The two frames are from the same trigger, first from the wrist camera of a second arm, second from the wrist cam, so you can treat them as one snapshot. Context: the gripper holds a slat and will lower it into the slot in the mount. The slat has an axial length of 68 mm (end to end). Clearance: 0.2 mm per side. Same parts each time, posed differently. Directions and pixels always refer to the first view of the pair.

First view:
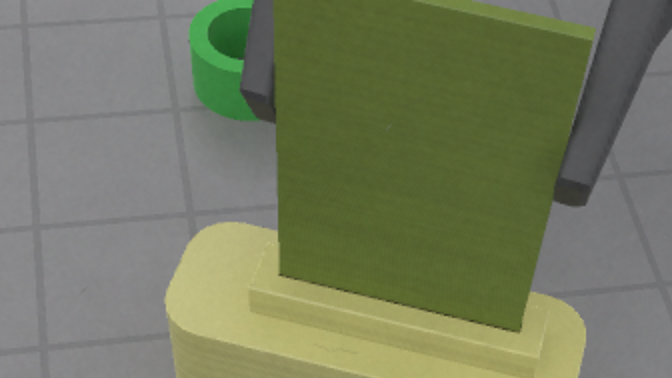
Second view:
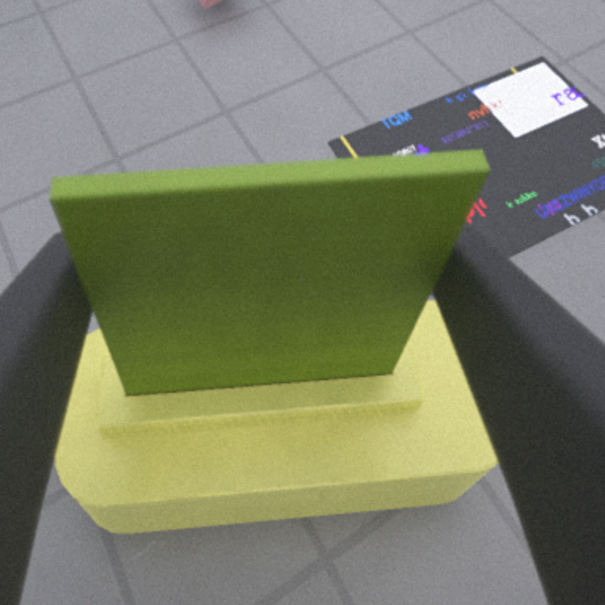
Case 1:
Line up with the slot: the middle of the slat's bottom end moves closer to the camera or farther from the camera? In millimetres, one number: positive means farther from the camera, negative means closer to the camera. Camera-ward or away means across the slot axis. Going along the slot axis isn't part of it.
0.0
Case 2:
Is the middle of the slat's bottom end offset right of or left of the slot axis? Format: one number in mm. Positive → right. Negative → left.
0.0
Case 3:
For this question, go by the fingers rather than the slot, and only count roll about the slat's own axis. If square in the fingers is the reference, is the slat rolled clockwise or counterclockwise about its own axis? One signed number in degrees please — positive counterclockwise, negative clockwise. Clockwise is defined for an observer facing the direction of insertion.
3.6
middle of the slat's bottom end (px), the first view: [400, 297]

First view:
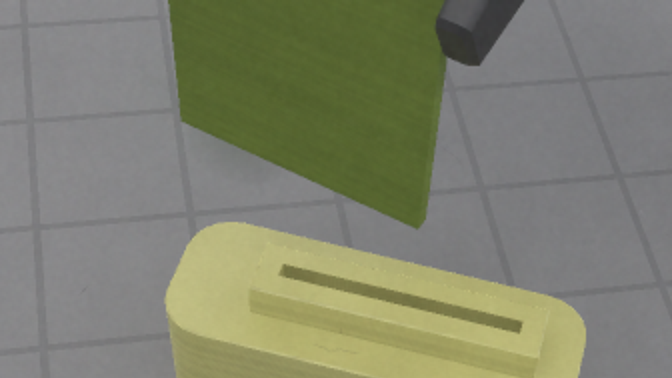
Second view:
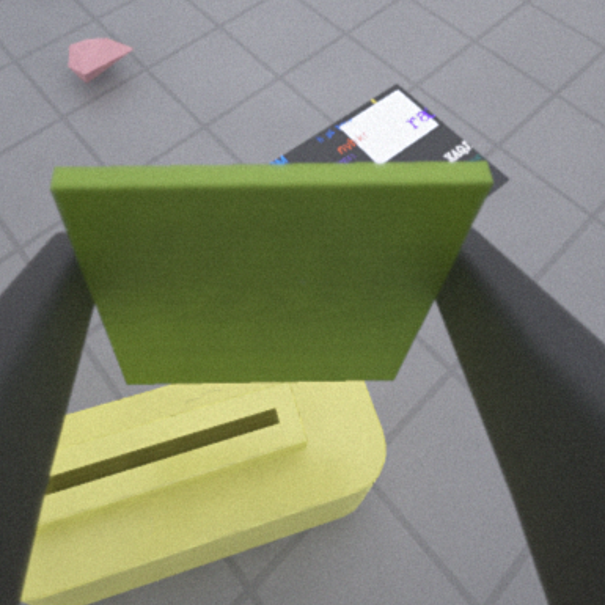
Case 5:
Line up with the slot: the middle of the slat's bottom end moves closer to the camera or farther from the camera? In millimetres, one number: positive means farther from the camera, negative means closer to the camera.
-3.9
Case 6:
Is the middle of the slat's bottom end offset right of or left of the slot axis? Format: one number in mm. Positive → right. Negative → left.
-20.2
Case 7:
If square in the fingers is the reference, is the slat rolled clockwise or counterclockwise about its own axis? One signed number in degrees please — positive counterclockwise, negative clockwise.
0.0
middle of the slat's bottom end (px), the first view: [301, 170]

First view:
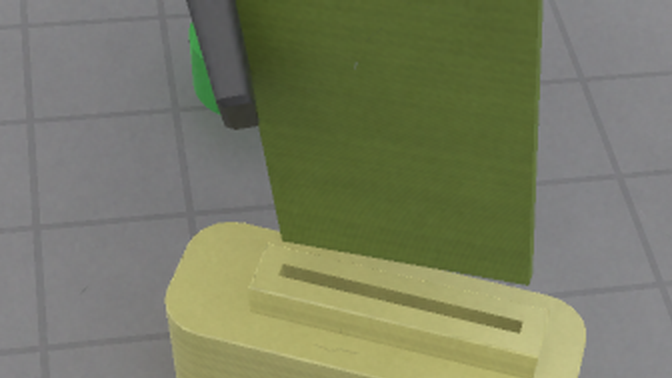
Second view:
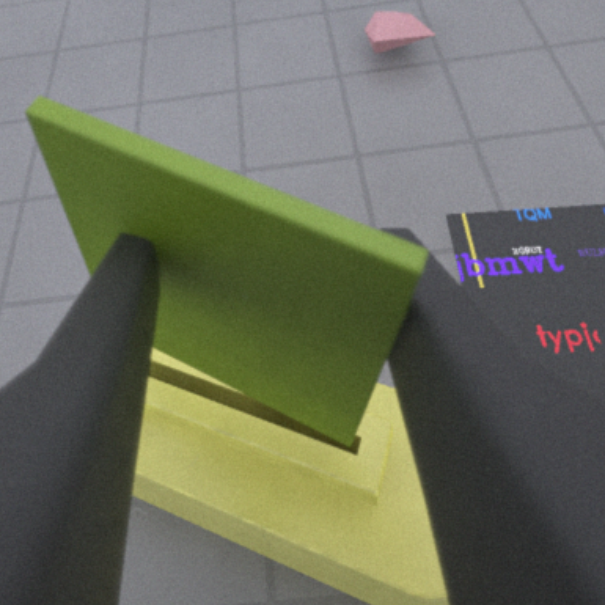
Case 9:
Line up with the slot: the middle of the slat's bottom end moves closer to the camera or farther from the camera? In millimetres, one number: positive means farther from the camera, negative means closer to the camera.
0.1
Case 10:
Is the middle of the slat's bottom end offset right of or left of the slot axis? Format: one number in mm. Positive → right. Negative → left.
0.0
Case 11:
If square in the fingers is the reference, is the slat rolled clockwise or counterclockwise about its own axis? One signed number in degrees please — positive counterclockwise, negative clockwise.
-26.3
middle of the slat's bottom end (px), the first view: [404, 258]

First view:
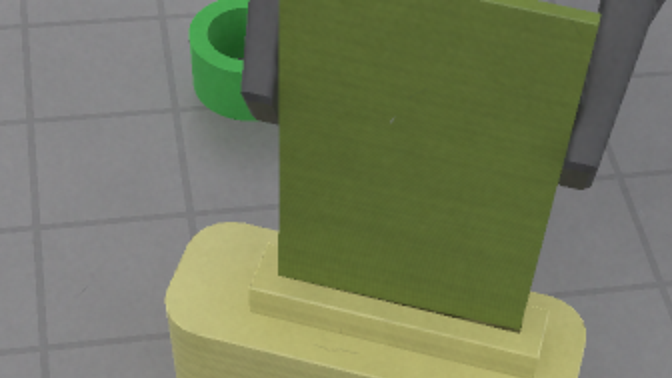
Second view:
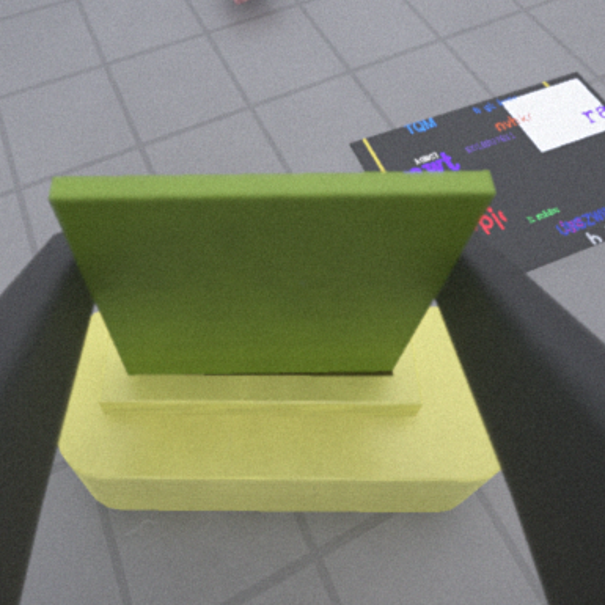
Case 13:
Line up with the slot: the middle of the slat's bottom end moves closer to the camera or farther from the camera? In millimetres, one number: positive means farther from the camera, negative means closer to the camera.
0.1
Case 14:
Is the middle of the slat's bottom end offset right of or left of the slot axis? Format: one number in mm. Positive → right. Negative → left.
0.0
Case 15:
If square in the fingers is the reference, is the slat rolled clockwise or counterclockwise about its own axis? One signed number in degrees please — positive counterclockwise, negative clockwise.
0.0
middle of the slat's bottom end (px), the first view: [400, 298]
